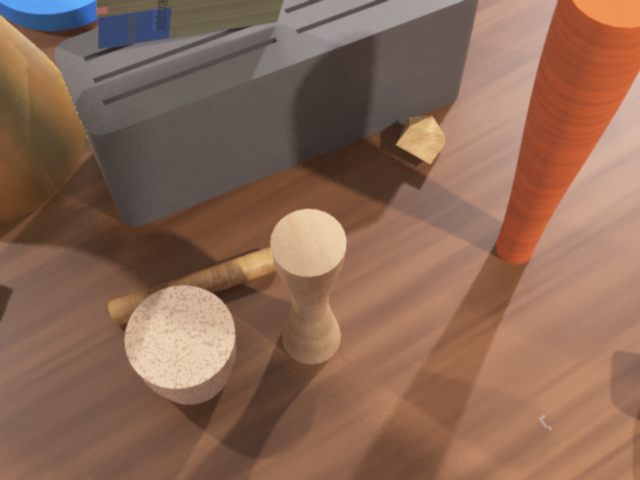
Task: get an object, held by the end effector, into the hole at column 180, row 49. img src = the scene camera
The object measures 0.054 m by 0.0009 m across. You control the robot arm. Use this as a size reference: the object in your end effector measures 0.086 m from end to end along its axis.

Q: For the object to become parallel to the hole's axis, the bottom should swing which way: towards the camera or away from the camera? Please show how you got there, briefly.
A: Bottom at (189, 34)
10 mm back along its center line: (192, 16)
If it were straight, that would be at (185, 11)
The difference has a component of 5.2 px towards the camera
At about 2.72 px/mm, that's 5.2 / 2.72 = 1.9 mm
Its top leans asin(1.9 / 10) = 11° that way, so its bottom points away from the camera
Answer: Towards
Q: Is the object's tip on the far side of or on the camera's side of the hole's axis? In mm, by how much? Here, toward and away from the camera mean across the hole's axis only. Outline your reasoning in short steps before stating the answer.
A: Bottom at (189, 34), hole at (180, 49)
Gap along the axis ≈ 5.2 mm
Pushed straight in, it lands at (192, 45)
Its miss has a component of 2.0 px away from the camera
Scale that way ≈ 2.64 px/mm
Offset = 2.0 / 2.64 = 0.8 mm
Answer: Far side, 0.8 mm
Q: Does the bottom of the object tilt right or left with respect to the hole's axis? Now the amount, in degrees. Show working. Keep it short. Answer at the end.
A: Bottom at (189, 34)
10 mm back along its center line: (192, 16)
If it were straight, that would be at (185, 11)
The difference has a component of 5.8 px right
At about 3.51 px/mm, that's 5.8 / 3.51 = 1.7 mm
Its top leans asin(1.7 / 10) = 10° that way, so its bottom points left
Answer: Left, 10°
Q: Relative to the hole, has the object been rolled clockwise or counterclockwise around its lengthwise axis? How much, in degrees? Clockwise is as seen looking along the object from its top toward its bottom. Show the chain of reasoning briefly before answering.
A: Across its bottom, its midline runs from (103, 47) to (272, 21)
Matched to the hole, that would run from (106, 57) to (268, 12)
So it's rolled about 8° clockwise
Answer: Clockwise, 8°
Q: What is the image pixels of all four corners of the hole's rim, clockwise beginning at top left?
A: (94, 78), (261, 17), (264, 21), (96, 82)
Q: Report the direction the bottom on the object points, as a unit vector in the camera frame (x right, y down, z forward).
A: [-0.21, 0.30, 0.93]
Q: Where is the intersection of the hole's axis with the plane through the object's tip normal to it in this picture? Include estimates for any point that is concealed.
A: (178, 38)
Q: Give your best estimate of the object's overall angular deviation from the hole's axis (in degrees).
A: 15°
